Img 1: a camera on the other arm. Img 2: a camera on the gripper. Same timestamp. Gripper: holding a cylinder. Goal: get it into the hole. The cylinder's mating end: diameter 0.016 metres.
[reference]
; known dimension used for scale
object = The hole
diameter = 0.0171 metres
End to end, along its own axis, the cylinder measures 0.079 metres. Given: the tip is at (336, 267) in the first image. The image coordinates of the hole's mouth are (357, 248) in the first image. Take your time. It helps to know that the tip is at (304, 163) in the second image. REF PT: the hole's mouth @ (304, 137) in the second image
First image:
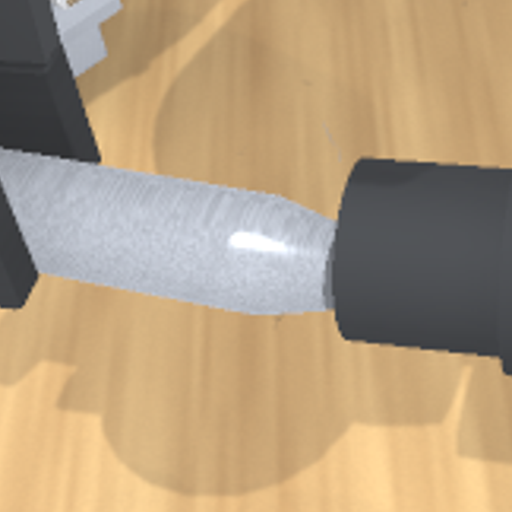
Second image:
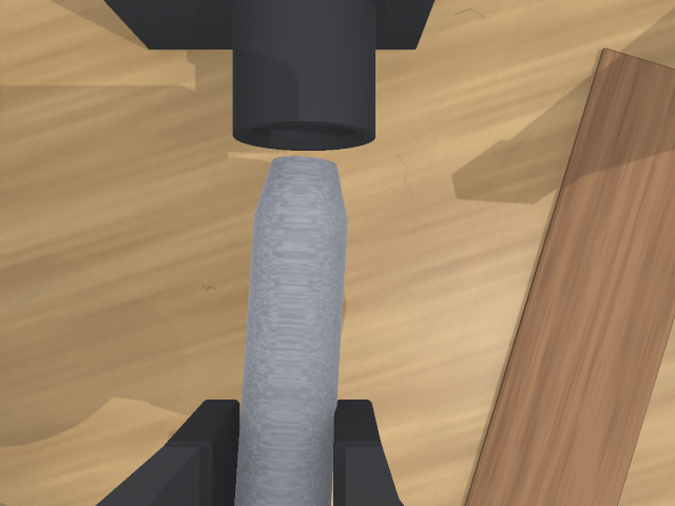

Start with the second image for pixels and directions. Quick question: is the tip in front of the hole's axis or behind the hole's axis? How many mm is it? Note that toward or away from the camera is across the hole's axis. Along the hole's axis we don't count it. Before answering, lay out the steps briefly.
The second image: tip at (304, 163), hole at (304, 137)
The first image: tip at (336, 267), hole at (357, 248)
Let g be the gap along the axis, d the offset away from the second image's camera, and s the offset to the right in the second image
s ≈ 0.0 mm
In the second image it looks 4.3 mm out along the axis: 0.98 g + 0.2 d = 4.3
In the first image it looks 2.8 mm across the axis (down is positive): 0.62 d + 0.79 s = 2.8
Solving: g = 3.5 mm, d = 4.5 mm
Answer: behind, 4.5 mm
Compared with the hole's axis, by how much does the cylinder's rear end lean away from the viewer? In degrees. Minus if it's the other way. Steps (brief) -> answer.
If it were straight, the cylinder would be seen about 81° from end-on
It's seen about 78° from end-on
Its rear end leans 81 - 78 = 3° toward the viewer, so its tip points away from the viewer
Answer: -3
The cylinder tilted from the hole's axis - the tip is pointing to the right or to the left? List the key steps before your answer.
Tip at (304, 163)
50 mm back along its center line: (286, 458)
If it were straight, that would be at (304, 454)
The difference has a component of 18.4 px to the left
At about 5.9 px/mm, that's 18.4 / 5.9 = 3.1 mm
Its rear end leans asin(3.1 / 50) = 4° that way, so its tip points to the right
Answer: right
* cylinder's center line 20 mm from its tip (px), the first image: (196, 242)
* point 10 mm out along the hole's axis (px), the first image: (283, 241)
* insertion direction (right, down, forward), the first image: [0.96, 0.06, -0.26]
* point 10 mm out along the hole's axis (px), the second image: (304, 198)
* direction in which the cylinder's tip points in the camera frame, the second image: [0.06, -1.00, 0.05]
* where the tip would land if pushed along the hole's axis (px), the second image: (304, 143)
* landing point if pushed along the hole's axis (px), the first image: (362, 270)
